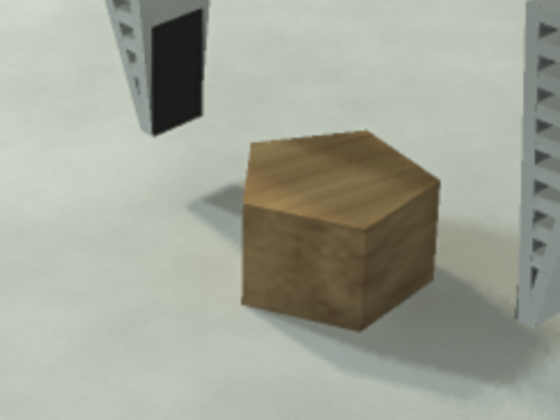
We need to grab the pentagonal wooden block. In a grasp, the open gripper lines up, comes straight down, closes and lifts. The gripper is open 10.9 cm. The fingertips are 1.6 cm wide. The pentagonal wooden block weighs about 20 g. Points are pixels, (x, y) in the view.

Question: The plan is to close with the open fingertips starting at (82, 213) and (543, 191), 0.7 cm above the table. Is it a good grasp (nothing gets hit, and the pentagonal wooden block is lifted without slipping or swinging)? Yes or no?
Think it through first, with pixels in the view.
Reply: Way in: clear.
The fingers overlap it by 1.9 cm from their tips.
Width at the pads: 3.1 cm
Once gripped, the pads press on it about 20° from head-on.
Weight: about 20 g
Center of mass: (331, 226), 1.8 cm horizontally from the middle of where it's gripped
The pads can hold that.
Answer: Yes
